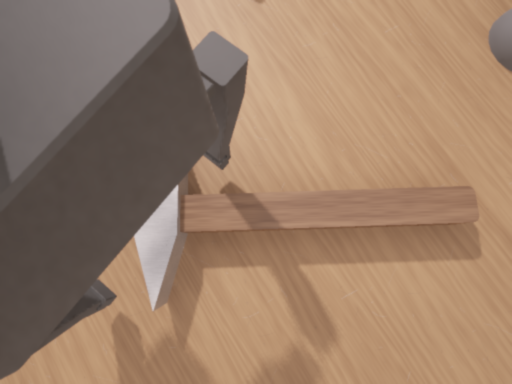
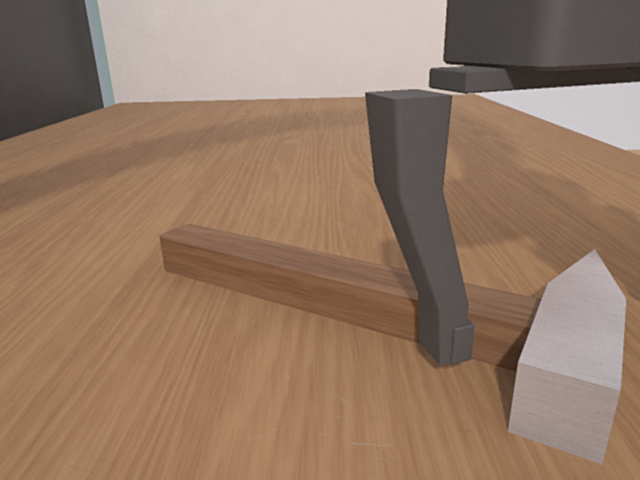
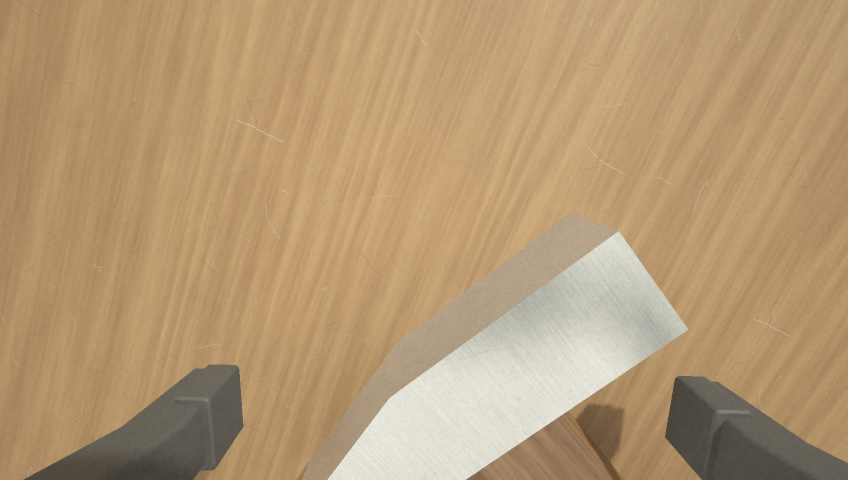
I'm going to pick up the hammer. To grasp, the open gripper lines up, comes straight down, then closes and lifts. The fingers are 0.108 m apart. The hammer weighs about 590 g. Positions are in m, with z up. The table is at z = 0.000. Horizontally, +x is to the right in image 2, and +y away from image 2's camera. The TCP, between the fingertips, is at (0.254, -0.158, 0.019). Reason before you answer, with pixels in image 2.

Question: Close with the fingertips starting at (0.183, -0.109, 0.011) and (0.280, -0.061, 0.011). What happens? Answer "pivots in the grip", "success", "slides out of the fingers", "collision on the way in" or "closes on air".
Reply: Open fingertips: (381, 283) and (539, 242)
Their height above the table: 0.011 m
Way in: a finger hits the hammer at (389, 273).
Answer: collision on the way in
